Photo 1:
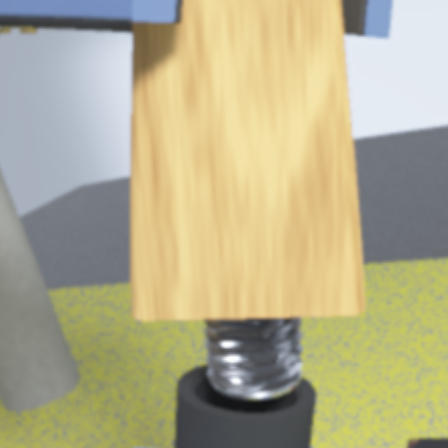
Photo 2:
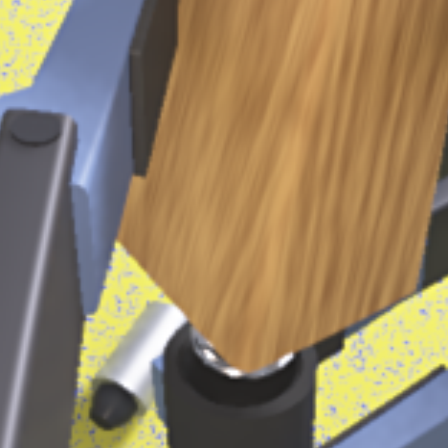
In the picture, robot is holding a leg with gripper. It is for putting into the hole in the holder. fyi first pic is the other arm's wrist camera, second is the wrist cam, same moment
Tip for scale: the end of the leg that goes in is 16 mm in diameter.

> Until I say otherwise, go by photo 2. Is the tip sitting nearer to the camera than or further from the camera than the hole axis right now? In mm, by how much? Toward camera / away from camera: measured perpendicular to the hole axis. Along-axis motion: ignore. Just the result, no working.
further, 2 mm
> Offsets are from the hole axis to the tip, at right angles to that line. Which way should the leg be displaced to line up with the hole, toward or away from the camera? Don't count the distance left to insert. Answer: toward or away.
toward
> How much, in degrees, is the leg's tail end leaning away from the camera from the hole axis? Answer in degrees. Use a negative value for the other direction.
-1.0
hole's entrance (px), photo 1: [246, 388]
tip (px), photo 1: [255, 377]
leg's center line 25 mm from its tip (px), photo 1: [249, 236]
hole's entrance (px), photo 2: [239, 361]
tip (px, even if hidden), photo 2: [240, 342]
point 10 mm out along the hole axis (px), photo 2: [239, 317]
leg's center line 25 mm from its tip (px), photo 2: [268, 228]
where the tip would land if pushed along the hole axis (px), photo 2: [240, 353]
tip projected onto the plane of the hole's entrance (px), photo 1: [254, 391]
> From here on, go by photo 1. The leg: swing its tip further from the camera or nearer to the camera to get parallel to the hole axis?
nearer
